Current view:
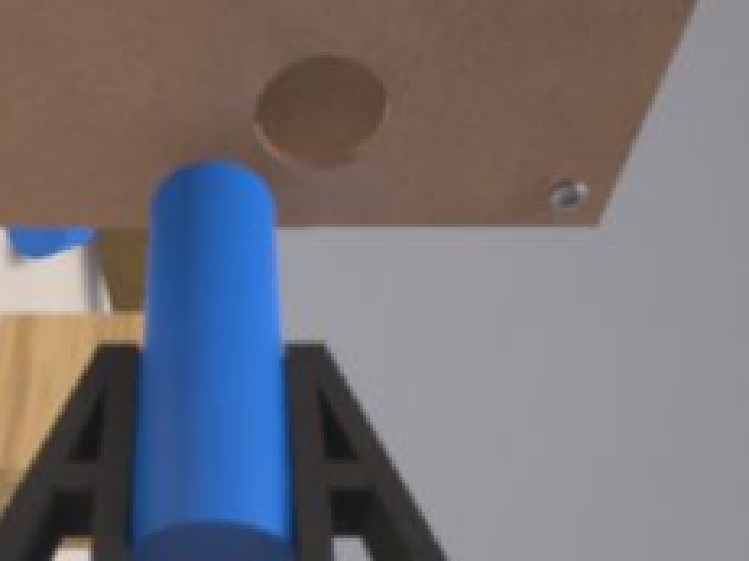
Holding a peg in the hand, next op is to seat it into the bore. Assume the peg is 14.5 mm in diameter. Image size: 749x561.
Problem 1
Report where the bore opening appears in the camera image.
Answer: (321, 116)
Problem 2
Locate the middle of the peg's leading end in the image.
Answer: (212, 210)
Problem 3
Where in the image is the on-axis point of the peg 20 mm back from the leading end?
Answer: (212, 339)
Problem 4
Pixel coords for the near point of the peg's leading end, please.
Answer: (207, 160)
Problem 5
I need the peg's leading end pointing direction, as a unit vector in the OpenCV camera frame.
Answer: [0.00, -0.80, 0.60]
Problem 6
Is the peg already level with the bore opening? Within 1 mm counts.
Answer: No
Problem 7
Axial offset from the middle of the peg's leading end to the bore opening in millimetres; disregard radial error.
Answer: 4 mm
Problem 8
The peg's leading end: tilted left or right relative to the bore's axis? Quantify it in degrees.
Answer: 1° left
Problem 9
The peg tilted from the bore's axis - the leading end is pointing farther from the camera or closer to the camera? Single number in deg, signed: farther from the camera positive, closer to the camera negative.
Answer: 0
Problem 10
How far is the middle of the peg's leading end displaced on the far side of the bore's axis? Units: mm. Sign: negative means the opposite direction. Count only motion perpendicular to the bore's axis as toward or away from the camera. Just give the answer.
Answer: 10
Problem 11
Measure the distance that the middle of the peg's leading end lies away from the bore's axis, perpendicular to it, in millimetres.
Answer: 16
